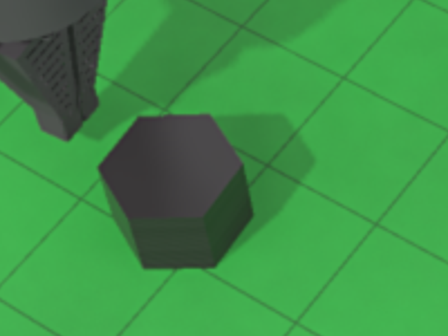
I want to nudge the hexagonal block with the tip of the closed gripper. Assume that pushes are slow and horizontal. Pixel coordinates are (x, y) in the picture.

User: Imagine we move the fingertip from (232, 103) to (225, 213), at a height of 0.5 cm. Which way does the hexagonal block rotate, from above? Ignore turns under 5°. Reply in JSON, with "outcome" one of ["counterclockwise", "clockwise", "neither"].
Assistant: {"outcome": "clockwise"}

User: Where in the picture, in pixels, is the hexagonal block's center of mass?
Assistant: (176, 192)

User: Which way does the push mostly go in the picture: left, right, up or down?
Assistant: down
